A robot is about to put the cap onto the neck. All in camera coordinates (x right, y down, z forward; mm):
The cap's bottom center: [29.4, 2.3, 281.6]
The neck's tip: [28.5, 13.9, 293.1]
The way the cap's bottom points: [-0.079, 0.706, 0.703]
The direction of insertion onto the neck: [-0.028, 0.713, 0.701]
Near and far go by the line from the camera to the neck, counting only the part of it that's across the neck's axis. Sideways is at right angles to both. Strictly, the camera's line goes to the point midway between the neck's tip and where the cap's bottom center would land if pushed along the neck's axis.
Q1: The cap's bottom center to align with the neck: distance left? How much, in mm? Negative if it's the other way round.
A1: 0.4
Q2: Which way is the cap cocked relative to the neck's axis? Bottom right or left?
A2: Left
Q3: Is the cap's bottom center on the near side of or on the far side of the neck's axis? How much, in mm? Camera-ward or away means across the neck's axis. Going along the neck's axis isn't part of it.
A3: 0.0 mm
